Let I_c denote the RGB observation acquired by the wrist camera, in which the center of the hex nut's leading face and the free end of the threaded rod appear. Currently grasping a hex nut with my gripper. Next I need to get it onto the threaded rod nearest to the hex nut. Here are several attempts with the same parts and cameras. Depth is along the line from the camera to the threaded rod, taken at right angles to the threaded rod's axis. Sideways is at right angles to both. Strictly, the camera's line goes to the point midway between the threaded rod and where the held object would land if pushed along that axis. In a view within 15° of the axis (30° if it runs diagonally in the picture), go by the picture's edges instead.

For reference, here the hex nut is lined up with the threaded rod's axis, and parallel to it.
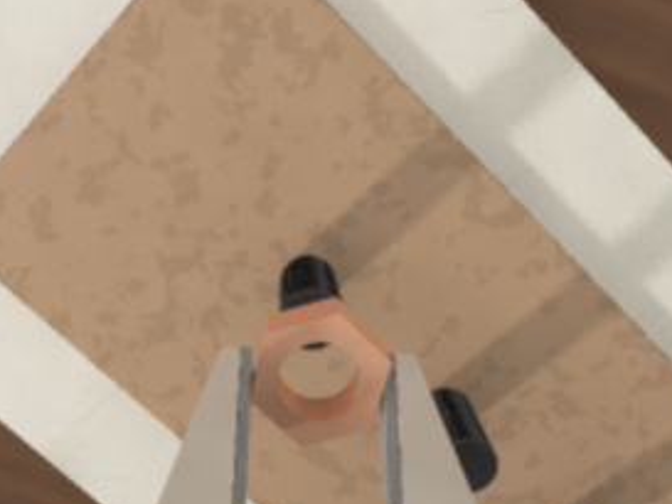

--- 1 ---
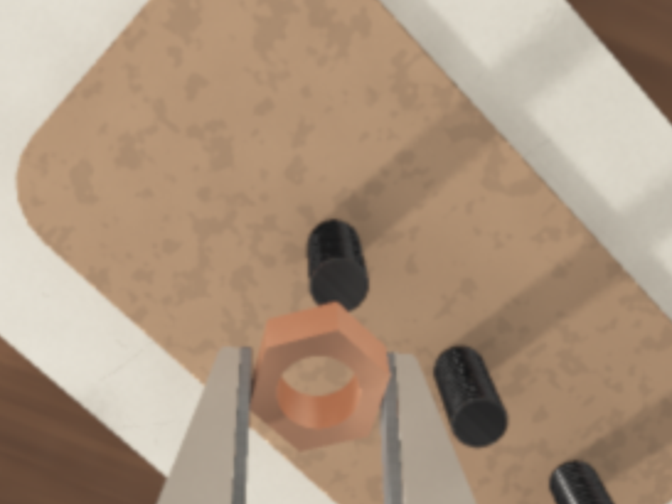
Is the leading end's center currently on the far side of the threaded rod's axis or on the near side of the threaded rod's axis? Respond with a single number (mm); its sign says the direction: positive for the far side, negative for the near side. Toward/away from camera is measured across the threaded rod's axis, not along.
-0.8

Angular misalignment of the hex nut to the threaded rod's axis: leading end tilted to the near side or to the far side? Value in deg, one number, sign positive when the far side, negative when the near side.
-6

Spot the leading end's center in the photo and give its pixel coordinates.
x=317, y=361

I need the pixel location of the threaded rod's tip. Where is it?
x=339, y=287

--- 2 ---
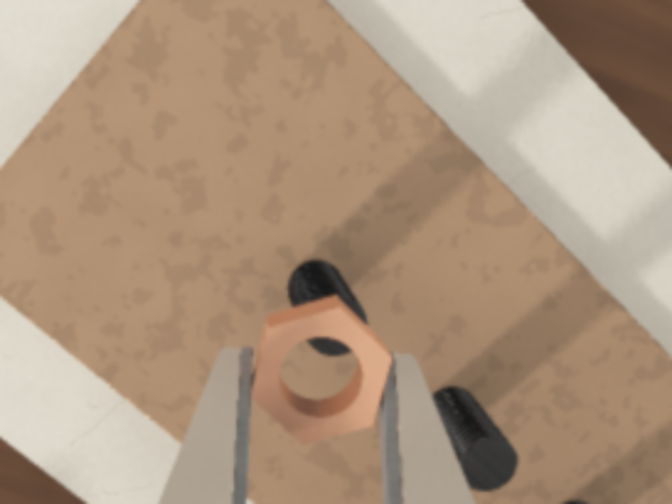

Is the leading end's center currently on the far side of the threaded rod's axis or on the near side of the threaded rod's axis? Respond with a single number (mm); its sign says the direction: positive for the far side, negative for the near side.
-2.6

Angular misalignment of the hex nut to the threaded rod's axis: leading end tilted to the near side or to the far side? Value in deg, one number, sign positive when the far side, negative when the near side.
6

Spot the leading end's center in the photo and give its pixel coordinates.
x=317, y=361

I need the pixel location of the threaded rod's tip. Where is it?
x=336, y=327

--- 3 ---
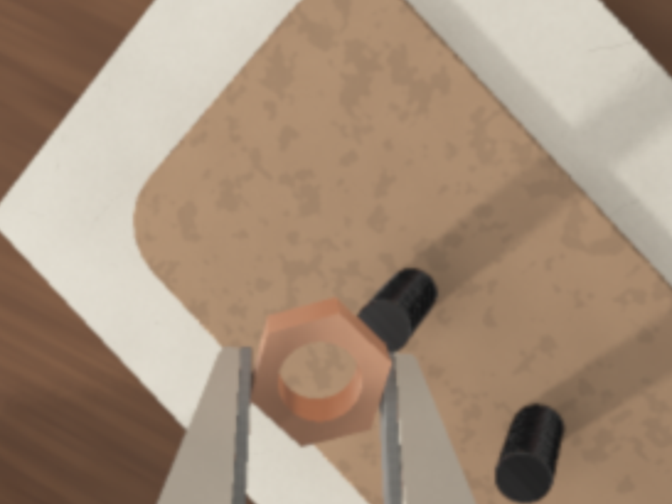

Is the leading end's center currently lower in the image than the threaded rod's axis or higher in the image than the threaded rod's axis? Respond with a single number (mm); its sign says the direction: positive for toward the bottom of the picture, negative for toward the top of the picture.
-5.0

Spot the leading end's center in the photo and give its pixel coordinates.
x=317, y=361

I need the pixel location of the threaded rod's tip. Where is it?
x=382, y=328

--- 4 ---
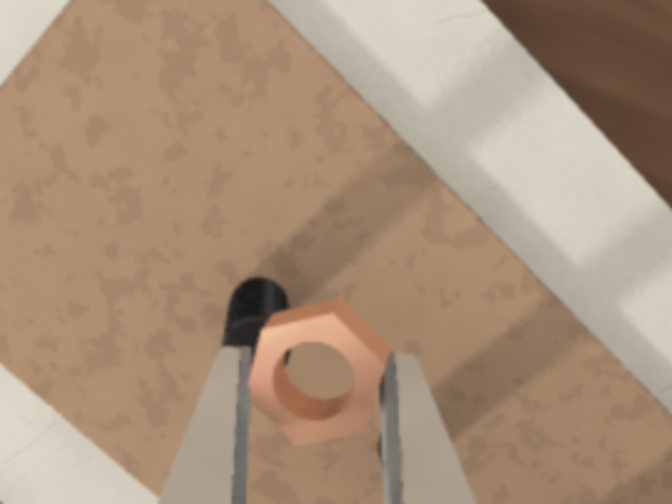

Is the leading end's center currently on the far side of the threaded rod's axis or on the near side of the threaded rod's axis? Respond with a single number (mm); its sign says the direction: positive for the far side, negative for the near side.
-0.2

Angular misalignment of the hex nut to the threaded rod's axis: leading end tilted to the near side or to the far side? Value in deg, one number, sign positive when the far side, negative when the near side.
1

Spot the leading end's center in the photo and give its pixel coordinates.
x=322, y=361

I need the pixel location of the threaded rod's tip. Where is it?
x=256, y=350
